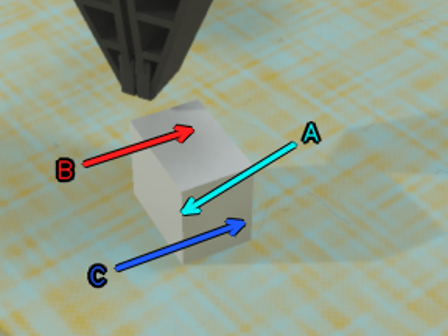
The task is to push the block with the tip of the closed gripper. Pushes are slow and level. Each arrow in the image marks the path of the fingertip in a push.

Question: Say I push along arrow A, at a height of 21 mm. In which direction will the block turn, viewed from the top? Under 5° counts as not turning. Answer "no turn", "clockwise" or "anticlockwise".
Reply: clockwise
